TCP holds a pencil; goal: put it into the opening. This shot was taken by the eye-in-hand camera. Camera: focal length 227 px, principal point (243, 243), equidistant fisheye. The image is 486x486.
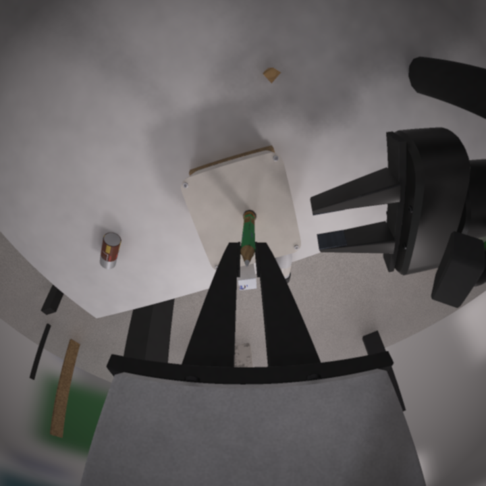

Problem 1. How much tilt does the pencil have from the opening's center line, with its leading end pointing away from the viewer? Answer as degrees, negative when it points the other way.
3
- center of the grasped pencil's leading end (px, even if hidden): (249, 216)
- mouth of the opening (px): (249, 216)
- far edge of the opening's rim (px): (250, 222)
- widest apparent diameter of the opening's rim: 13 px
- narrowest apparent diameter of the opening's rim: 12 px
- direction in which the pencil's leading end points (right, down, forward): [0.04, -0.40, 0.92]

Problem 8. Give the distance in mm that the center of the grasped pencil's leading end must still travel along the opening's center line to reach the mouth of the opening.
Hard to tell at this size: roughly 0 to 5 mm. A closer look would settle it.
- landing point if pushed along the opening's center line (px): (249, 215)
